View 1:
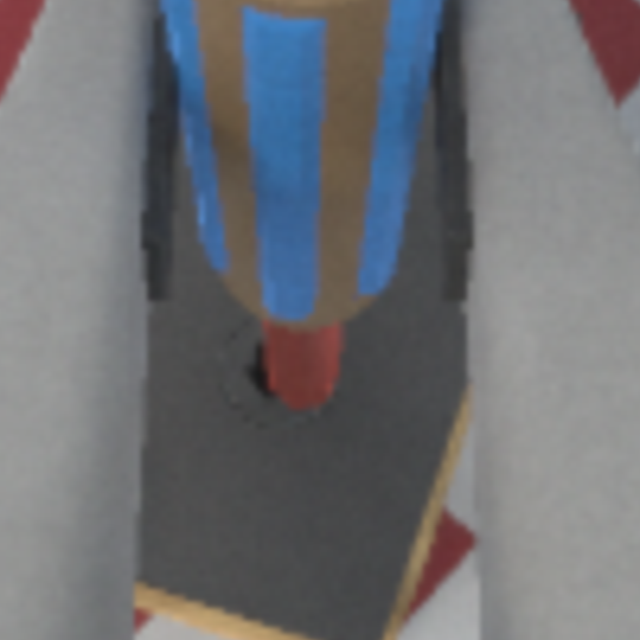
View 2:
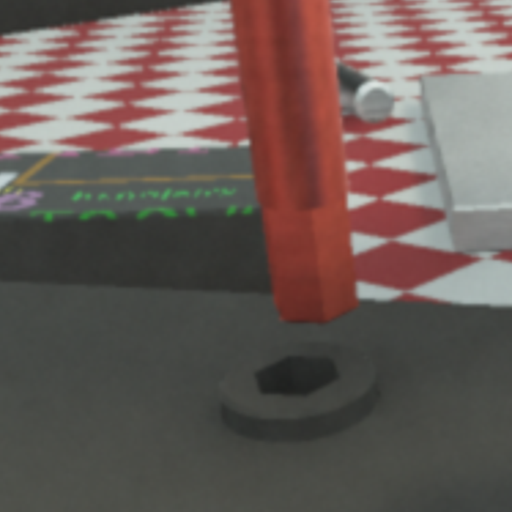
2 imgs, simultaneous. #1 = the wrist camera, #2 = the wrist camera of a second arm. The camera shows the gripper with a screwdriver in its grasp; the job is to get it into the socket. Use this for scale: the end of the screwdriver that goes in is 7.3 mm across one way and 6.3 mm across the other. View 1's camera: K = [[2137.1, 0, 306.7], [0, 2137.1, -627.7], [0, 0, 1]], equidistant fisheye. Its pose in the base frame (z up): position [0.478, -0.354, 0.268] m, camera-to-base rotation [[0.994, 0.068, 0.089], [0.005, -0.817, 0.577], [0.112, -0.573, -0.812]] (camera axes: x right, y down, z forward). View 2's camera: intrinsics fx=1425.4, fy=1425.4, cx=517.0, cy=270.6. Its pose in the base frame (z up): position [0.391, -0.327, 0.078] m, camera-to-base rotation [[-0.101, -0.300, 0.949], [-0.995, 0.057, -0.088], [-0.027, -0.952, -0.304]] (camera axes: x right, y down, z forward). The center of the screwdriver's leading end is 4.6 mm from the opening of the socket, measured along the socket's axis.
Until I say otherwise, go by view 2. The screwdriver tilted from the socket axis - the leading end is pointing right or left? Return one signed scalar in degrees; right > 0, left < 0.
0
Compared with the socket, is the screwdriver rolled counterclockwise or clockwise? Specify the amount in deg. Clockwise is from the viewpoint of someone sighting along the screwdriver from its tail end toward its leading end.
1° counterclockwise
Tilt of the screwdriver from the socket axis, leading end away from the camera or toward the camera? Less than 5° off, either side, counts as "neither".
neither
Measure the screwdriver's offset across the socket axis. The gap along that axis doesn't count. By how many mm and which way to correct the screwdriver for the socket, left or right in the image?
2.3 mm left
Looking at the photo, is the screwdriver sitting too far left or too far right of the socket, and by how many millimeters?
Too far right, 2.3 mm
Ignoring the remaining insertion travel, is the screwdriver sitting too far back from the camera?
Yes.
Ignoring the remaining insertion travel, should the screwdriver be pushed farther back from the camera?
No.
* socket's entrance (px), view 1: [279, 368]
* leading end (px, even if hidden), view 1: [302, 379]
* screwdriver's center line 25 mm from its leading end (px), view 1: [303, 333]
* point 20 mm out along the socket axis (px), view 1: [277, 331]
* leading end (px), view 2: [316, 308]
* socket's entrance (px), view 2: [296, 375]
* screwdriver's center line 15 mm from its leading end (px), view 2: [295, 133]
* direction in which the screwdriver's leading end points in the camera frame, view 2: [0.05, 0.91, 0.41]
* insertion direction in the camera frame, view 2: [0.05, 0.91, 0.41]
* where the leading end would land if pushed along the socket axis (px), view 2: [323, 358]
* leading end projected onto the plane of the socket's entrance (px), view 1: [302, 386]
